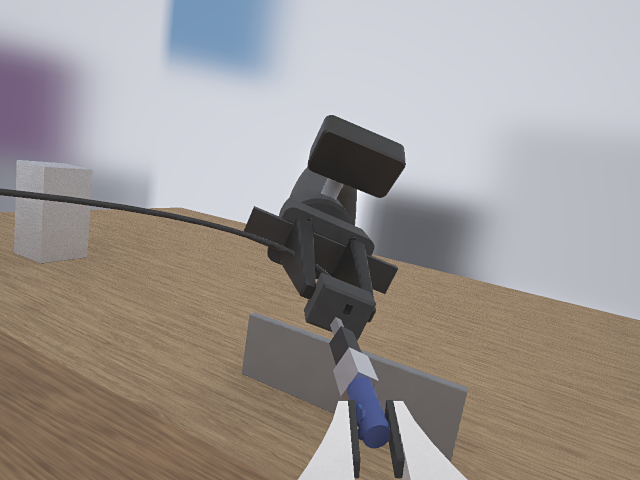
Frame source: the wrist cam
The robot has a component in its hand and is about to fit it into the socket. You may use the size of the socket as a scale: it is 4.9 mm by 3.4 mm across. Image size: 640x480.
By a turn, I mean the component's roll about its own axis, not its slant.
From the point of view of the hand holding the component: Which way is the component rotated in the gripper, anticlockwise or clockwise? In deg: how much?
clockwise, 32°
